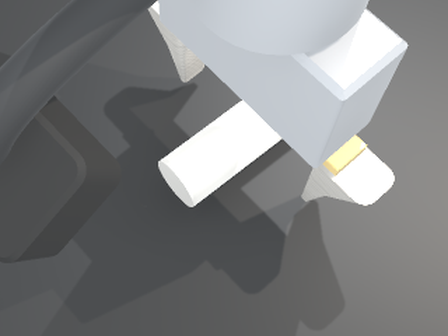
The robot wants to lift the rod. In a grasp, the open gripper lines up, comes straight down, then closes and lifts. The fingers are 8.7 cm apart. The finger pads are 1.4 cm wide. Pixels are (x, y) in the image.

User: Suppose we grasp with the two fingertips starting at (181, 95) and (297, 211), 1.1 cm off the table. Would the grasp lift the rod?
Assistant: Yes.
